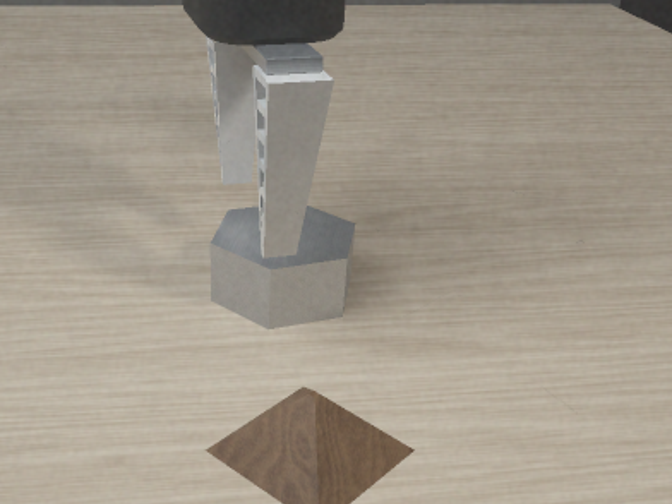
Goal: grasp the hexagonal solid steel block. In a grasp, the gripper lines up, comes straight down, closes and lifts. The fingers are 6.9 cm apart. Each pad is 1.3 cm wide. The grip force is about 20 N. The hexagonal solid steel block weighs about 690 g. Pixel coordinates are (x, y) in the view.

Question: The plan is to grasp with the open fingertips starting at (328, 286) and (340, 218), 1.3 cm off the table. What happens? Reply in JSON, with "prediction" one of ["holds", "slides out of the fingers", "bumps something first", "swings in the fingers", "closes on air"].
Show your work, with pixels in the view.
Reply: Way in: a finger hits the hexagonal solid steel block at (347, 254).
Answer: {"prediction": "bumps something first"}
